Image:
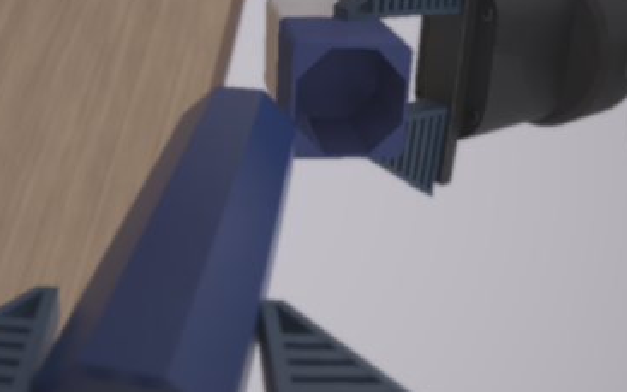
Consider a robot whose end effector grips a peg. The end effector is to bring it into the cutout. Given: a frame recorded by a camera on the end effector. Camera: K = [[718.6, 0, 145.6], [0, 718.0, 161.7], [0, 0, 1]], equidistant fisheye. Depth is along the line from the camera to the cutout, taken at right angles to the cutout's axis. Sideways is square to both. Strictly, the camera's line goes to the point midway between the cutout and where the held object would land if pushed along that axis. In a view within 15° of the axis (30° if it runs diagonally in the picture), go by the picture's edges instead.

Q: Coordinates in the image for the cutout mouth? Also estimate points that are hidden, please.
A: (350, 102)
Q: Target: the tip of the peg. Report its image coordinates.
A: (238, 137)
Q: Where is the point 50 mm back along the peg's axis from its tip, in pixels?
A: (196, 256)
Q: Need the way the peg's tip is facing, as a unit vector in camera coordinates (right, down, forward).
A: [0.26, -0.45, 0.86]
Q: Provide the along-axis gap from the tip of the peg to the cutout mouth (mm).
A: 12.2 mm
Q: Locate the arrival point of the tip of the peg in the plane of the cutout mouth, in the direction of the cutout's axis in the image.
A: (235, 119)
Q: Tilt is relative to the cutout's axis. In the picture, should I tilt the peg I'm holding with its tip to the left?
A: Yes
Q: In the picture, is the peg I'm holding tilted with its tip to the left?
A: No
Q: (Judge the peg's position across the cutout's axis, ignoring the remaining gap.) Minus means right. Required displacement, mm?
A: -28.7 mm
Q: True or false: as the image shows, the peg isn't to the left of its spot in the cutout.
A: False
